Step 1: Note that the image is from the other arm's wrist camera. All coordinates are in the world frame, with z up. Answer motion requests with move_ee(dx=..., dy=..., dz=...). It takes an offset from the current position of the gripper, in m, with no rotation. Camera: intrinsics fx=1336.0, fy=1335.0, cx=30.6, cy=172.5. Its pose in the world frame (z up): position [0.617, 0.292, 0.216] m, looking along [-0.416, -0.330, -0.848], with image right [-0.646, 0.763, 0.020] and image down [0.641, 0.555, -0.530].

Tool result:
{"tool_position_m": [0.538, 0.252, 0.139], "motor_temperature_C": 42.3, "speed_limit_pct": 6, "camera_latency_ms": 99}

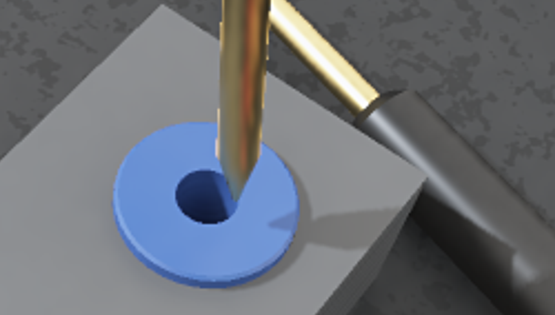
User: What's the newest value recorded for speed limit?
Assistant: 6%

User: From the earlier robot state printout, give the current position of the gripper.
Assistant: [0.538, 0.252, 0.139]

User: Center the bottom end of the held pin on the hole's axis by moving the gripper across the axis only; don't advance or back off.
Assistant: move_ee(dx=-0.001, dy=-0.004, dz=0.000)
